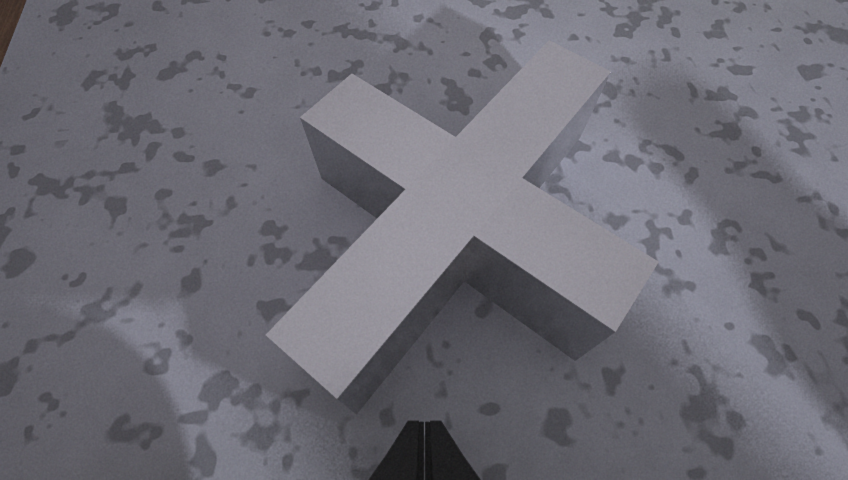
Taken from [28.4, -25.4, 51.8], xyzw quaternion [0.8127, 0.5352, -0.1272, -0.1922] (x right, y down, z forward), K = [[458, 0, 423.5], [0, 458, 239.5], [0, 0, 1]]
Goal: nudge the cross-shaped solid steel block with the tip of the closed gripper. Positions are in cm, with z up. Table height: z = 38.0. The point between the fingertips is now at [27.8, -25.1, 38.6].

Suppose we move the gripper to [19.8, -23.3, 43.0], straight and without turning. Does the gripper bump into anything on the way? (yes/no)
yes

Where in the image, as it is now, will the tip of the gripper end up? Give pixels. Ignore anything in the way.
[366, 88]

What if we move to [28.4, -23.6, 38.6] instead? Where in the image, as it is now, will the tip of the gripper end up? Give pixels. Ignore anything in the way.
[484, 439]

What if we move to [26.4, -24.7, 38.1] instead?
[416, 389]
